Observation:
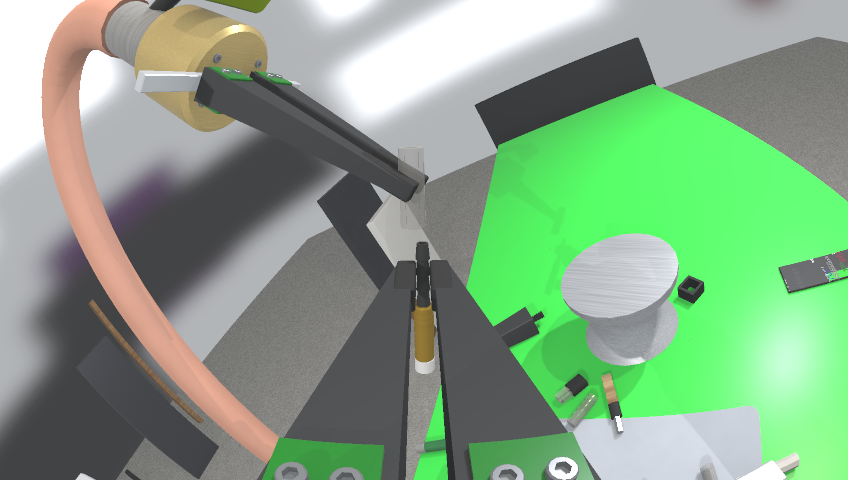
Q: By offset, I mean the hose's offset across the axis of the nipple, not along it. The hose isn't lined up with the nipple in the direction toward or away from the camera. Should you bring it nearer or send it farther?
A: Nearer
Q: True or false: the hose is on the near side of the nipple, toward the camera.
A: False
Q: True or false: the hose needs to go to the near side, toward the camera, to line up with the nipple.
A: True
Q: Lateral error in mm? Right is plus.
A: -4 mm
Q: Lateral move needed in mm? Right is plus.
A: 4 mm
